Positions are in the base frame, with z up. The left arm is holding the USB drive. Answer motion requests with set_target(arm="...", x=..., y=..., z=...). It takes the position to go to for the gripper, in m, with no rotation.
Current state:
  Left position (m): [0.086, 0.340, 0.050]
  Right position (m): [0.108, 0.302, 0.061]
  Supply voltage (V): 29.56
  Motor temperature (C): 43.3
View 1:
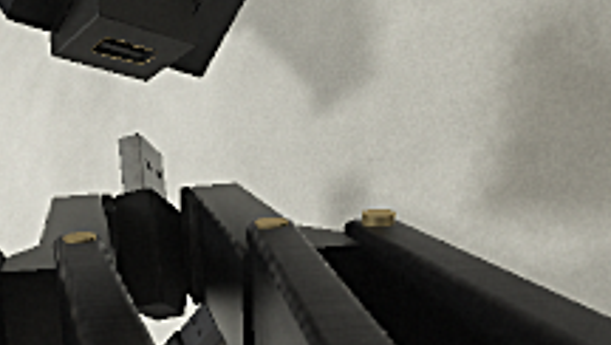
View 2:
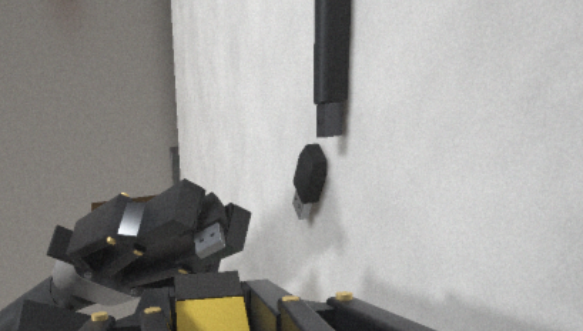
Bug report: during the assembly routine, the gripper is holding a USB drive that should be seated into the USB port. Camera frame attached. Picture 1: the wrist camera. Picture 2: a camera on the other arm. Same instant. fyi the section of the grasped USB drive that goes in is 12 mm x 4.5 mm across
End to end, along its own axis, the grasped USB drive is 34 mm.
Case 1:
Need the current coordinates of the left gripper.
[0.086, 0.340, 0.050]
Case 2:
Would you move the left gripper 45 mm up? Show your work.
Now at [0.086, 0.340, 0.050]
Move by [0.000, 0.000, 0.045]
x: 0.086 + 0.000 = 0.086
y: 0.340 + 0.000 = 0.340
z: 0.050 + 0.045 = 0.095
Final answer: set_target(arm="left", x=0.086, y=0.340, z=0.095)
